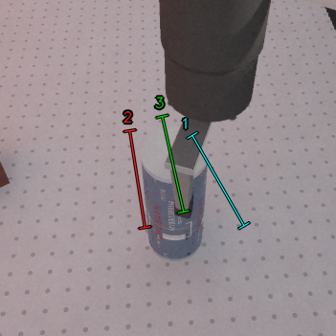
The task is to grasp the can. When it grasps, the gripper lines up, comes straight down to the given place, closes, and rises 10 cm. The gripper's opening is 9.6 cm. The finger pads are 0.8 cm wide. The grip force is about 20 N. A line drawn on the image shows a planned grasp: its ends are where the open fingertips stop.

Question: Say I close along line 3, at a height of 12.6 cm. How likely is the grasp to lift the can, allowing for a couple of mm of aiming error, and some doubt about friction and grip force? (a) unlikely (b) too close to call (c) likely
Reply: c
